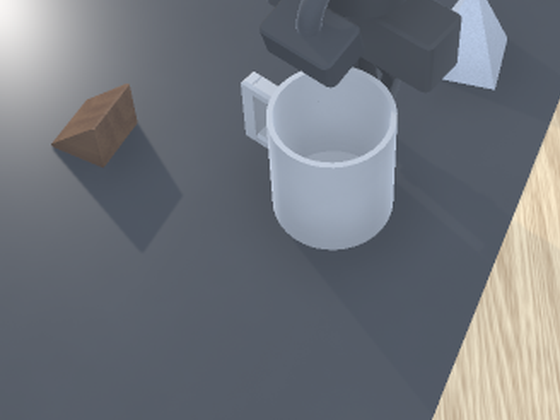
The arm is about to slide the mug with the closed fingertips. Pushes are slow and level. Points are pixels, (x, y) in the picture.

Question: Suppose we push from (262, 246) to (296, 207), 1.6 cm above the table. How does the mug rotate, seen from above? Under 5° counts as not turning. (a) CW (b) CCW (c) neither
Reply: c
